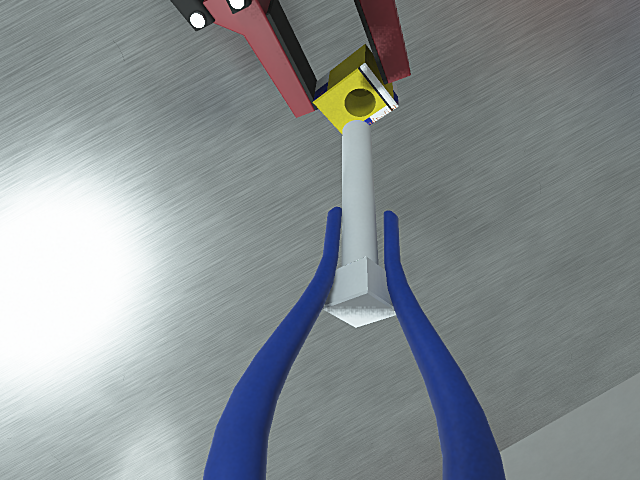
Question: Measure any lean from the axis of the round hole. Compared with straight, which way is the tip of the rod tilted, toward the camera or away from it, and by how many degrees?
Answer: Toward the camera, 6°
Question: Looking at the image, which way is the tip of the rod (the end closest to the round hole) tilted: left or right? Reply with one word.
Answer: left
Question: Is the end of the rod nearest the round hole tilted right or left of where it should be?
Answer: left
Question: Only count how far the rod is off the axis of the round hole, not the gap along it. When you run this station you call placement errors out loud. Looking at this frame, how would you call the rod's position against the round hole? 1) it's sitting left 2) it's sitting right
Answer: 1
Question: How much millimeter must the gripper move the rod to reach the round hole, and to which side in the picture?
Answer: 0.9 mm to the right
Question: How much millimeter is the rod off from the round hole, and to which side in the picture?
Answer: 0.9 mm to the left
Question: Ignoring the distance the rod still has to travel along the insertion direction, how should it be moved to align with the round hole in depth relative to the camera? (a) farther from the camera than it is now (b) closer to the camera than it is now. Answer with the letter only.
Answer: a
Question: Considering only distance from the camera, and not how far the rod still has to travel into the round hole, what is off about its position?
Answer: It is too close to the camera
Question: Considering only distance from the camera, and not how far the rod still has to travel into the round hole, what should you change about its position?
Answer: Move it farther from the camera
